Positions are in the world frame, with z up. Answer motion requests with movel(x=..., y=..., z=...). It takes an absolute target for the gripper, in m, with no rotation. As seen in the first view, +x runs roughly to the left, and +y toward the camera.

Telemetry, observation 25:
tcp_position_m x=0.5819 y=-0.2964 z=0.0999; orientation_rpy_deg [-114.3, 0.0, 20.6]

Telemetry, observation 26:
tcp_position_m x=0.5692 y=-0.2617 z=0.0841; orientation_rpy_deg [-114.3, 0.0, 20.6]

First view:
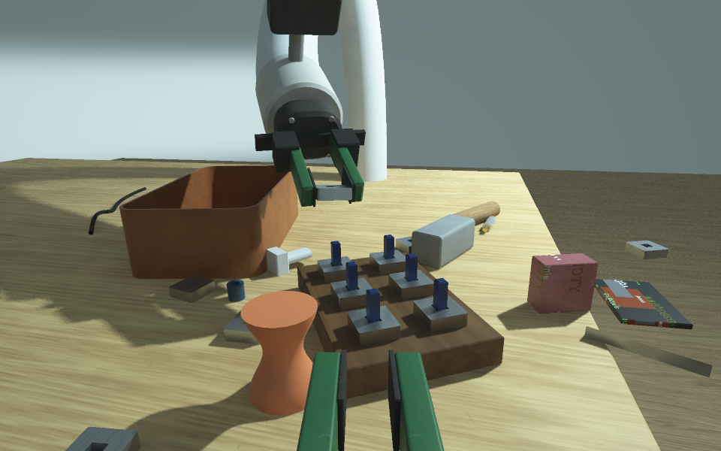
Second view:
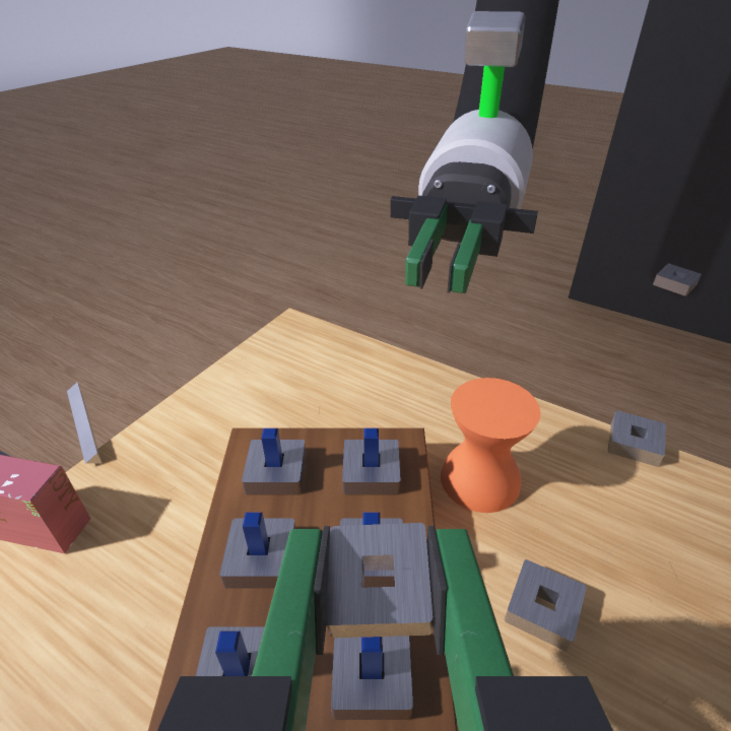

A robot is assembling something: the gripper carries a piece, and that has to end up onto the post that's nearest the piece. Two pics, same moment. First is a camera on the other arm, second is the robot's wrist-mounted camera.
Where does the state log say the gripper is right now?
x=0.5692 y=-0.2617 z=0.0841
